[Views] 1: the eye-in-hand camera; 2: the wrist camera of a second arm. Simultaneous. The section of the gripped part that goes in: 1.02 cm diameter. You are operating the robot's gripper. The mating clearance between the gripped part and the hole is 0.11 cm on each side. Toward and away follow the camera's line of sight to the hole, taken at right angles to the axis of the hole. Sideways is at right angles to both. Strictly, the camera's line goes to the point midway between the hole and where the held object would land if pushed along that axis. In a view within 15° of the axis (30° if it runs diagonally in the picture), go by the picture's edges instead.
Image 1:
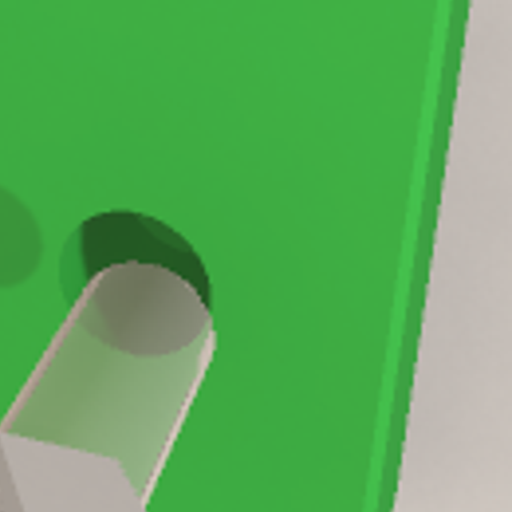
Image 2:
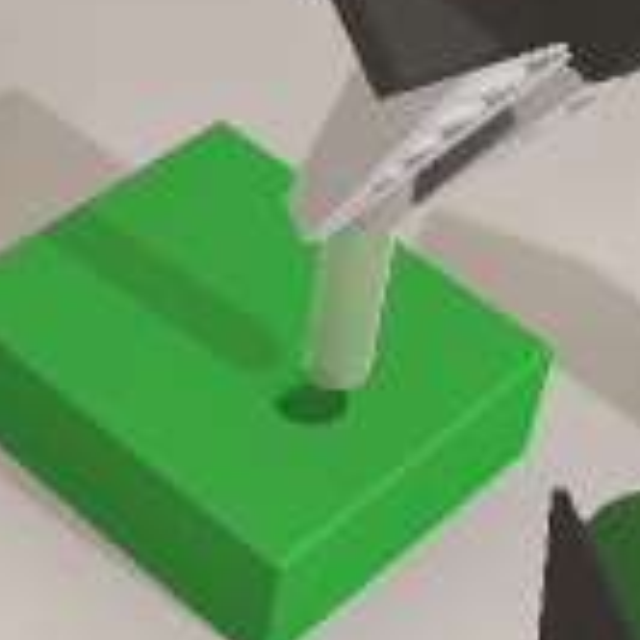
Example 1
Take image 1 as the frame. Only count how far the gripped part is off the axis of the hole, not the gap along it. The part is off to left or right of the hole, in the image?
Right
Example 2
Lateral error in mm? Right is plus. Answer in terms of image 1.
2 mm
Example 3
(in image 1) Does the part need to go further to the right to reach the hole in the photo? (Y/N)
N
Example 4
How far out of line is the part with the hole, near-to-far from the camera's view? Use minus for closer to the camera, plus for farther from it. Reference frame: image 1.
-3 mm
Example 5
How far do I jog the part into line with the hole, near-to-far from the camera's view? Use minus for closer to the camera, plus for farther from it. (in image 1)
+3 mm
